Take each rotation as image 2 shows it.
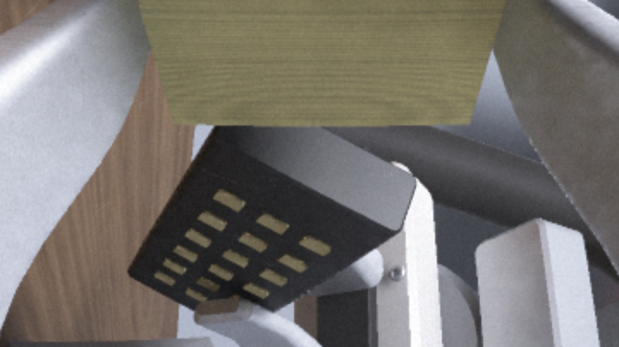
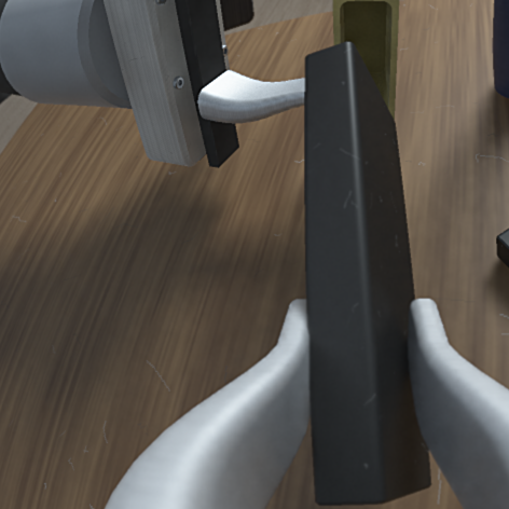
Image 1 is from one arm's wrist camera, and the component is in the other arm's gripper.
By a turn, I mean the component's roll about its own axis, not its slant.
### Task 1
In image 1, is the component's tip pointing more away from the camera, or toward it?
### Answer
toward

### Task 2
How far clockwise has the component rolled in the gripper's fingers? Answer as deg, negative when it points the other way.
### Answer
-20

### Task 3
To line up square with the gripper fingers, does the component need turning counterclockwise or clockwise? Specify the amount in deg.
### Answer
20° clockwise
